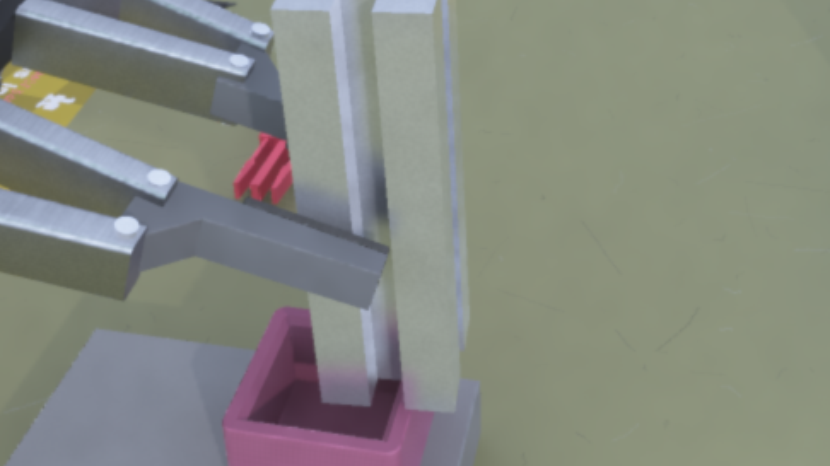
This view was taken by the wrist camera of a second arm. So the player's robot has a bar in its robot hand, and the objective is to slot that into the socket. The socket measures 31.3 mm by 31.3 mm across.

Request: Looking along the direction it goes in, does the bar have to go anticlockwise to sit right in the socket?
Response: No
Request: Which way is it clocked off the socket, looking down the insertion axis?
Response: Counterclockwise
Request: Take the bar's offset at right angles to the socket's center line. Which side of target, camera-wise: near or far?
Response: Far.
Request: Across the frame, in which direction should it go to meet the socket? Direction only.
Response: left
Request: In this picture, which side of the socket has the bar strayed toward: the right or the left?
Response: It has strayed toward the right.
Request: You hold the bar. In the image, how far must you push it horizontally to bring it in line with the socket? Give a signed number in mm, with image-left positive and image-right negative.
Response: +16 mm
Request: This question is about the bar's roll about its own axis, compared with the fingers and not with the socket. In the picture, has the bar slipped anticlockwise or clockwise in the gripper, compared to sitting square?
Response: anticlockwise
